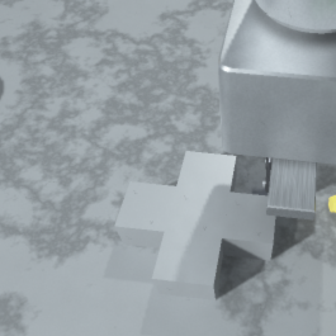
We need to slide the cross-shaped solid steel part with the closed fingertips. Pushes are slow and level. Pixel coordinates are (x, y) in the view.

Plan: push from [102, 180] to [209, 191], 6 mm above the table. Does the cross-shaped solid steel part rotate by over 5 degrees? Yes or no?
Yes
